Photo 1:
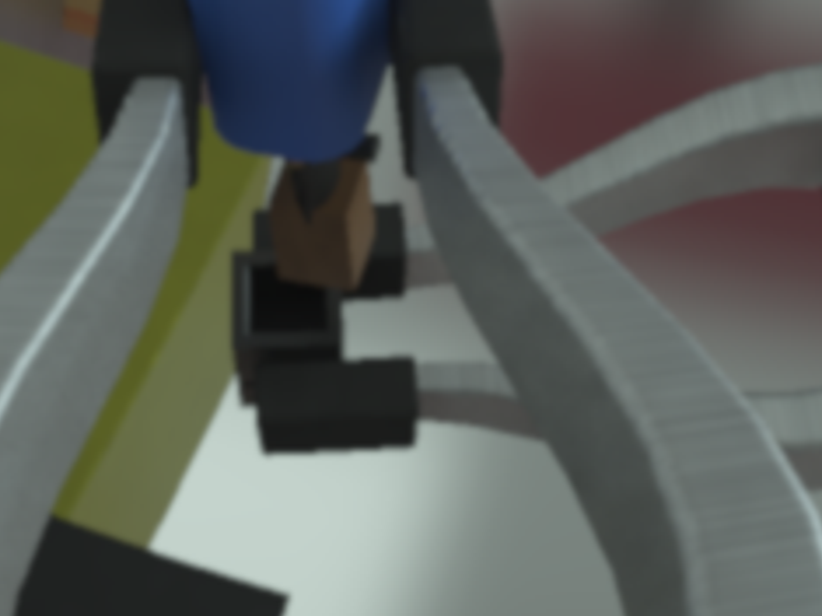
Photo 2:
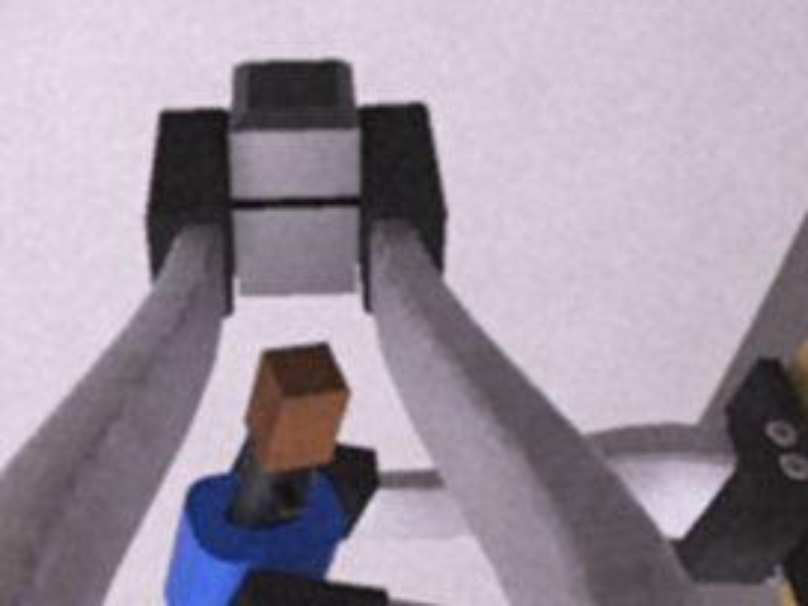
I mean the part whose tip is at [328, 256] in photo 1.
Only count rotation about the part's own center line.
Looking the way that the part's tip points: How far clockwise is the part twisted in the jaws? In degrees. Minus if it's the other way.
18.1
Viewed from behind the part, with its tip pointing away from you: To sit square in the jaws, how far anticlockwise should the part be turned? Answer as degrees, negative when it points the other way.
18.1
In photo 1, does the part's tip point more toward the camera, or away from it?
away
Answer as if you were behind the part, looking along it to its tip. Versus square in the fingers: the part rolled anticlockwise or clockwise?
clockwise
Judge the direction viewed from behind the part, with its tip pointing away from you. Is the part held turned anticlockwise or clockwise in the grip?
clockwise
